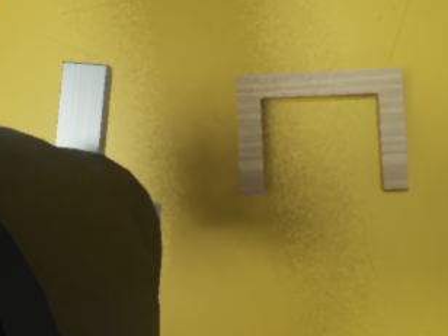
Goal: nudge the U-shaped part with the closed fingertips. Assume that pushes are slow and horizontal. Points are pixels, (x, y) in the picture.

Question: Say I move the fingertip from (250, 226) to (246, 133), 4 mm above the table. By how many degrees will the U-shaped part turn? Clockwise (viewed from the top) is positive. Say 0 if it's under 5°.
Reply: 27
